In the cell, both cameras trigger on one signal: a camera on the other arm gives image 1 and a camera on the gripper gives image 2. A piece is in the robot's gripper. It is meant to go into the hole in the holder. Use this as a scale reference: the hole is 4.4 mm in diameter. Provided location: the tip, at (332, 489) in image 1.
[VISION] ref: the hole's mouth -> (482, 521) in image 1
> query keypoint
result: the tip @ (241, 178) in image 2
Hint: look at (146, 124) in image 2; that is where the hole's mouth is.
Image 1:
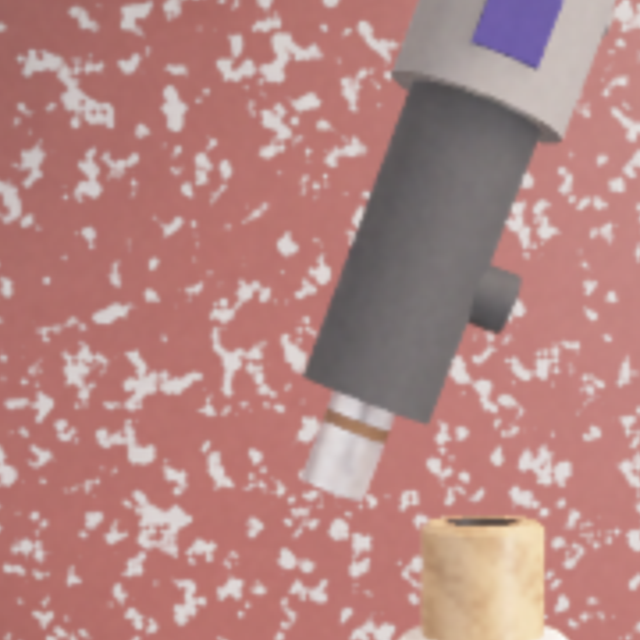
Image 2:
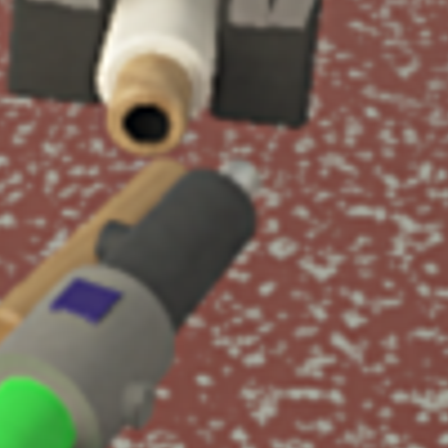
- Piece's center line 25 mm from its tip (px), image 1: (489, 74)
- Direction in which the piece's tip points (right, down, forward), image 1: [-0.36, 0.92, 0.14]
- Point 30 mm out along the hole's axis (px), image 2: (101, 352)
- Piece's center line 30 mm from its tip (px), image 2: (65, 381)
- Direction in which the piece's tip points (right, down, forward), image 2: [0.46, -0.36, 0.81]
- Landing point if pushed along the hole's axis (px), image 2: (242, 168)
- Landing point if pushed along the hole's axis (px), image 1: (332, 517)
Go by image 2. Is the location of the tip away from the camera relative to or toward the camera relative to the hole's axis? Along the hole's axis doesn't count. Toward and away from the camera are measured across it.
Away
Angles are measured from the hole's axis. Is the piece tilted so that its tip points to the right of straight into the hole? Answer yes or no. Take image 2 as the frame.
yes
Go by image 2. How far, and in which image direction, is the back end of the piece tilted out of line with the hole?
21° to the left
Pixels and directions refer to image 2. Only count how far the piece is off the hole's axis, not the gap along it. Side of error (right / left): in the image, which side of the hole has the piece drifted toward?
Right
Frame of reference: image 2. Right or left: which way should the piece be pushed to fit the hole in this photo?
It should be pushed to the left.
